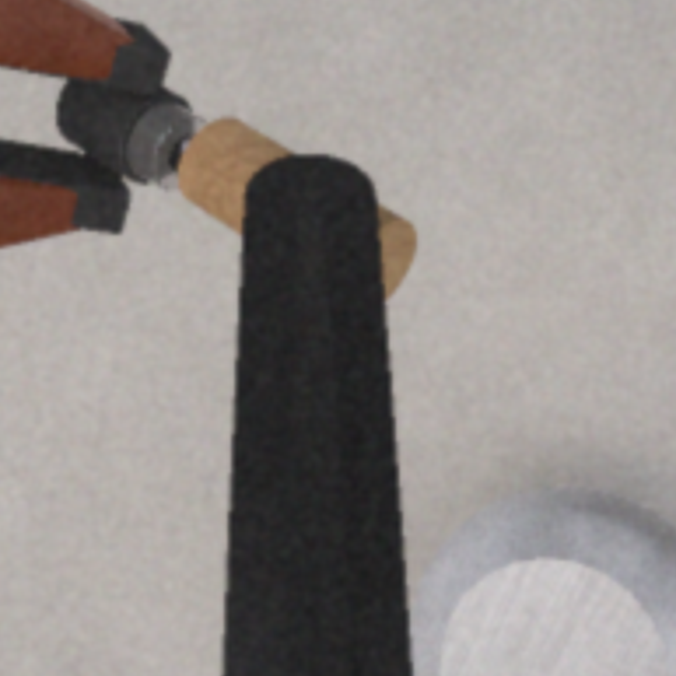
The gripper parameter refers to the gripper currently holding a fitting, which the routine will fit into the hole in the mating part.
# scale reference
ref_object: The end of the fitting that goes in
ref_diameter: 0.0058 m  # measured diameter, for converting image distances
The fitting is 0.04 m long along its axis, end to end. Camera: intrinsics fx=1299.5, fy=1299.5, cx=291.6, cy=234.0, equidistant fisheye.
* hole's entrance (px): (184, 154)
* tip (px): (191, 146)
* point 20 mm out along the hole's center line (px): (273, 206)
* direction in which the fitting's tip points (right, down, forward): [-0.70, -0.45, 0.55]
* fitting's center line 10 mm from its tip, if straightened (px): (235, 171)
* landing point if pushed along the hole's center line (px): (181, 140)
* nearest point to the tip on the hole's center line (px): (194, 160)
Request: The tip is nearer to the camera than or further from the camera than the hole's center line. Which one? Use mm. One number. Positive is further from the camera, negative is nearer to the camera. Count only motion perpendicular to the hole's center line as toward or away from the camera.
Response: -2.2
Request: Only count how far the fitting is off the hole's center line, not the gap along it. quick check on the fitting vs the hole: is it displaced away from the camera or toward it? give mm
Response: toward the camera, 2.2 mm
